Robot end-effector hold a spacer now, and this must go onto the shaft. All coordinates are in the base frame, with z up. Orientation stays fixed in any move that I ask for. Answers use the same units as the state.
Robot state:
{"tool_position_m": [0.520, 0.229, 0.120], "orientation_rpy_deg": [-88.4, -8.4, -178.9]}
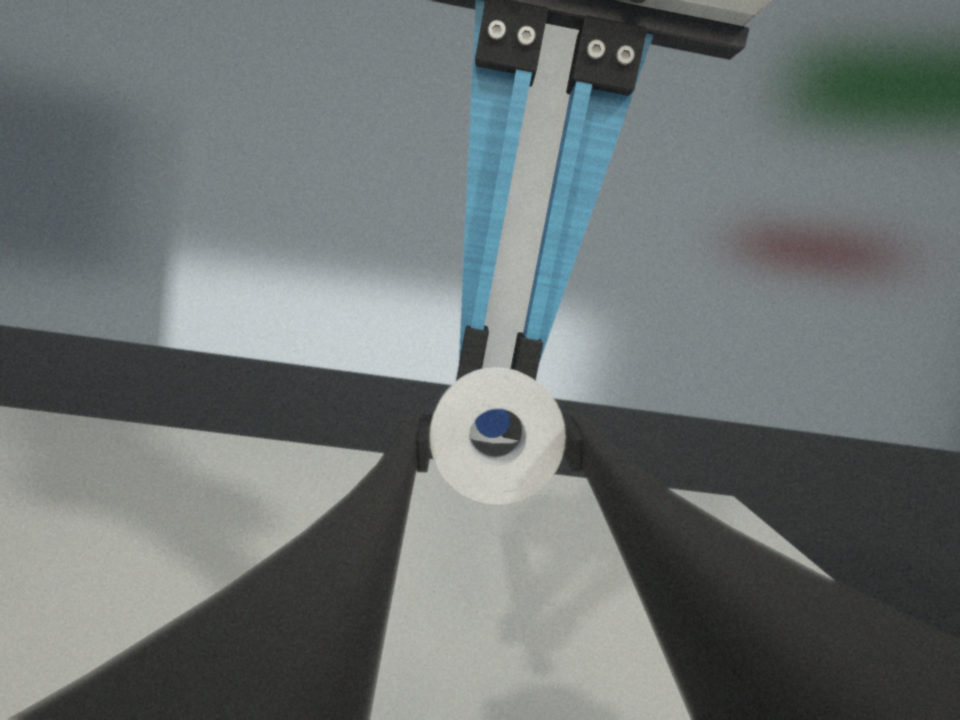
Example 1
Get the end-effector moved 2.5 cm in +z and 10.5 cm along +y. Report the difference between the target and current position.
[0.000, 0.105, 0.025]
